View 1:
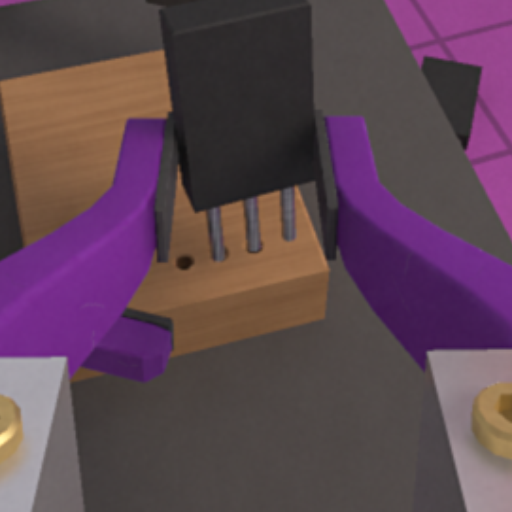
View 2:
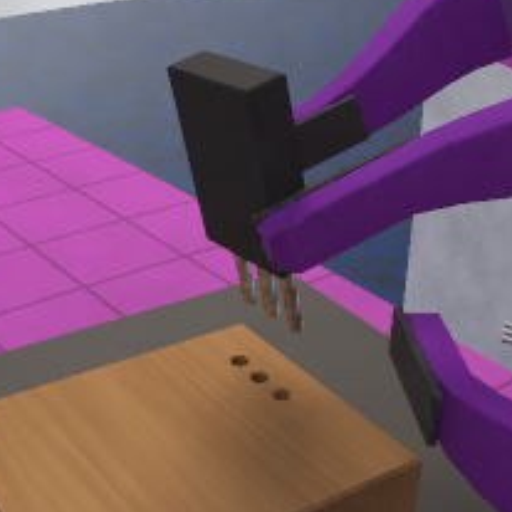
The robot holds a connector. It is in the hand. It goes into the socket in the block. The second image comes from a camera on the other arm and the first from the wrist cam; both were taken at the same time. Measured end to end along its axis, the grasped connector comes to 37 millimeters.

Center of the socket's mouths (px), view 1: (218, 253)
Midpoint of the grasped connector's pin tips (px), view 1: (253, 246)
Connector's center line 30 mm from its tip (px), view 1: (238, 58)
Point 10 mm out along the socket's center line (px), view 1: (216, 211)
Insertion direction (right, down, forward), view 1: [-0.02, 0.64, 0.77]
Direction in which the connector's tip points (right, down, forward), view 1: [0.04, 0.80, 0.60]
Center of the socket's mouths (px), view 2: (260, 376)
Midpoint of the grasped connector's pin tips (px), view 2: (272, 314)
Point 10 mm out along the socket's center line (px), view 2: (262, 313)
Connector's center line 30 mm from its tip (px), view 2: (234, 121)
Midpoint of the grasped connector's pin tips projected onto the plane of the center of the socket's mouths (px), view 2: (271, 355)
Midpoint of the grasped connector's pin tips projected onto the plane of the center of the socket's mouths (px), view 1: (253, 273)
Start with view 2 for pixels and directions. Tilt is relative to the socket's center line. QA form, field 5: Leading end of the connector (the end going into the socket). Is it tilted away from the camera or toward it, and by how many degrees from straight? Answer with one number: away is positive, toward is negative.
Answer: 8°
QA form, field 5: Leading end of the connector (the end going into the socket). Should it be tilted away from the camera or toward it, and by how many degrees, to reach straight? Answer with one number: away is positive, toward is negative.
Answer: -8°
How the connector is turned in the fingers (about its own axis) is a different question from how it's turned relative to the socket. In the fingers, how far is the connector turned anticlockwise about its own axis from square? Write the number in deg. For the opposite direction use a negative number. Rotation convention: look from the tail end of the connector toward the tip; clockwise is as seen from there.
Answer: 18
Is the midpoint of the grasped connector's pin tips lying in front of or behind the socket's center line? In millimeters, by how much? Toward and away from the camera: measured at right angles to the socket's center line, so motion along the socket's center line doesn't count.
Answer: Behind, 6 mm
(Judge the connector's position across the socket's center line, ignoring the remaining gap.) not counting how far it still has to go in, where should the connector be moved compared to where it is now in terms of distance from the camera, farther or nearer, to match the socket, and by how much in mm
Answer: nearer, 6 mm
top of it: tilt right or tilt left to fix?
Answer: right
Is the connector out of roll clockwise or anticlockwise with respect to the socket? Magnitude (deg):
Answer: Anticlockwise, 4°
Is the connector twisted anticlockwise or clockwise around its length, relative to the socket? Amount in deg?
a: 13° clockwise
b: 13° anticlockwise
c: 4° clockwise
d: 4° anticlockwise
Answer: d
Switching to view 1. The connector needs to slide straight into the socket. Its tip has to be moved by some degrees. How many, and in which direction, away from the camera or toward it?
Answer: 13 degrees, away from the camera.
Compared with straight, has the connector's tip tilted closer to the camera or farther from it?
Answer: Closer to the camera.
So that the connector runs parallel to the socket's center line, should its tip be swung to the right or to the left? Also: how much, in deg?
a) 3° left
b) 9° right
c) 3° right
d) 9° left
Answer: a
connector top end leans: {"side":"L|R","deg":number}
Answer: {"side":"L","deg":3}
